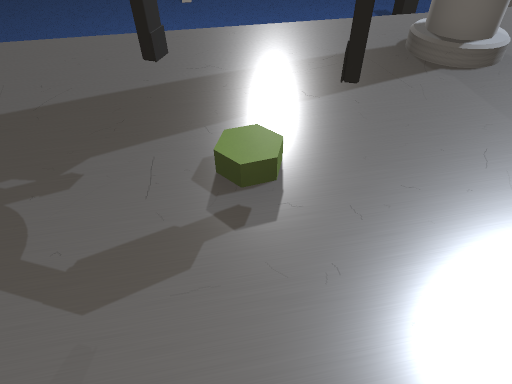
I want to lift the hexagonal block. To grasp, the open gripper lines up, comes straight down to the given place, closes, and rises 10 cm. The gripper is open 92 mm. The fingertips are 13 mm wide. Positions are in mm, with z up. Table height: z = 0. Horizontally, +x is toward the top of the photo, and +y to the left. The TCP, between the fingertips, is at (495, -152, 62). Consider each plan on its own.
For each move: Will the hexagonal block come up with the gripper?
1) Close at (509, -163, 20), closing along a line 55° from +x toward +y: No.
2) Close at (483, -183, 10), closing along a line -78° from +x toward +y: No.
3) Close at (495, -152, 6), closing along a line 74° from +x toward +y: Yes.
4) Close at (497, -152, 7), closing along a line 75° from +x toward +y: Yes.
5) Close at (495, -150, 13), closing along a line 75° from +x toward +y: Yes.
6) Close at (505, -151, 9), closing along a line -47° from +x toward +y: Yes.
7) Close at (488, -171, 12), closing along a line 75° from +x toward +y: Yes.
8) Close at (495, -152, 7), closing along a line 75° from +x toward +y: Yes.
